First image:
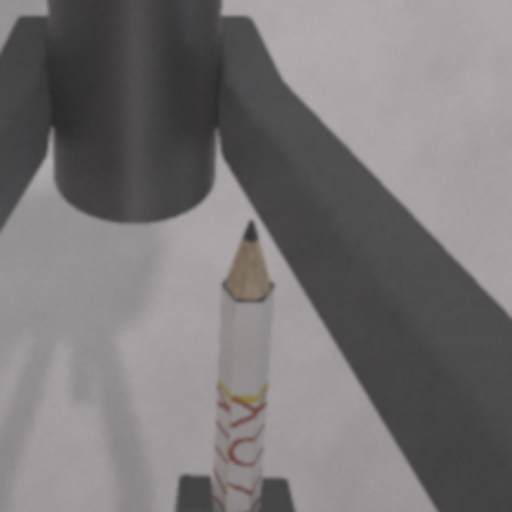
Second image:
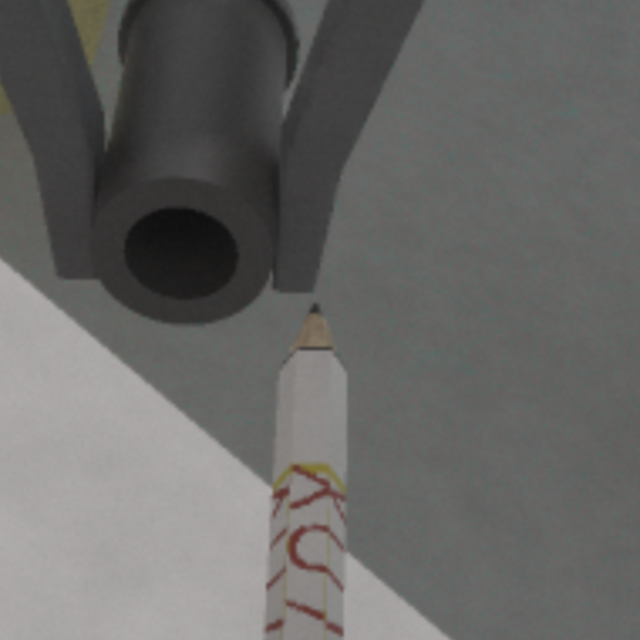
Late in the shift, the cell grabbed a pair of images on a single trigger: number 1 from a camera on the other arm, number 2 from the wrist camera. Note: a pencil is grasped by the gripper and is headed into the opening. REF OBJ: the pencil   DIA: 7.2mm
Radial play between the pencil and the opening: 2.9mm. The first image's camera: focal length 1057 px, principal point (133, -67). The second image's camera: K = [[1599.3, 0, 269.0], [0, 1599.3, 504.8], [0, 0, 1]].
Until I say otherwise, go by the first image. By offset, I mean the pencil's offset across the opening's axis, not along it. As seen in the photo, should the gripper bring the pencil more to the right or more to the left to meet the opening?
It should bring it more to the left.

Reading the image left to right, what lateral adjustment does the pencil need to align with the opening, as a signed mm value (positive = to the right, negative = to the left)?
-15 mm
